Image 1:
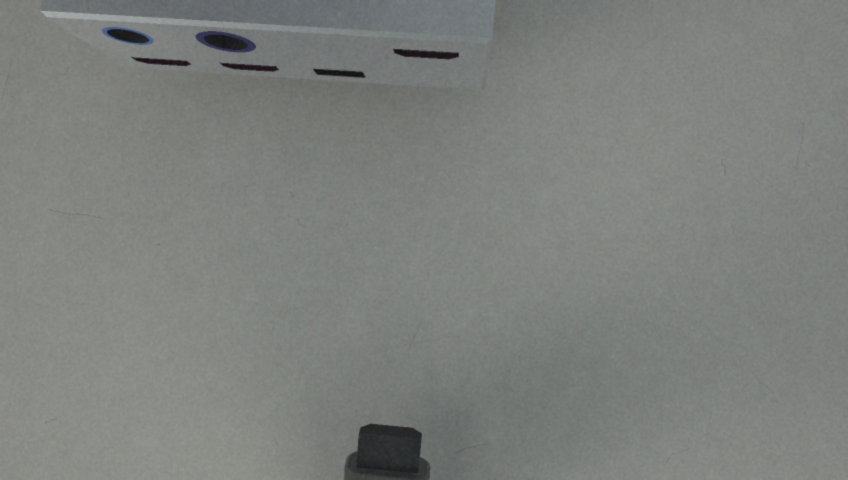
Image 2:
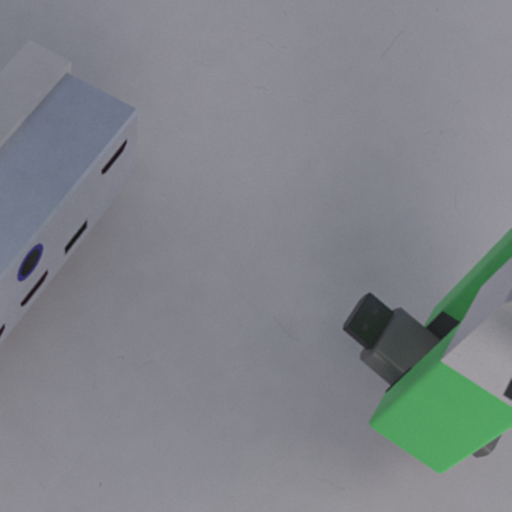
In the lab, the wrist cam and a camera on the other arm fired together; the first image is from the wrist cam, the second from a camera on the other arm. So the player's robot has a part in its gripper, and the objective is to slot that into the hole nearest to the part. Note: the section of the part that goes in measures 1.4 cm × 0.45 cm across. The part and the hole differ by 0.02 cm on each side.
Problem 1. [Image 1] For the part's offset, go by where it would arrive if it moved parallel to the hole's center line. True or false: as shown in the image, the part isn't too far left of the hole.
False
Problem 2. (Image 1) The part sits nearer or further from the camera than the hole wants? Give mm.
Further, 8.0 mm.
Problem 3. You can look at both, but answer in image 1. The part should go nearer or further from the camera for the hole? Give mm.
Nearer, 8.0 mm.
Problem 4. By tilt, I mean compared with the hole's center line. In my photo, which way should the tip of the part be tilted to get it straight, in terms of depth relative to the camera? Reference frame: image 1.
Away from the camera
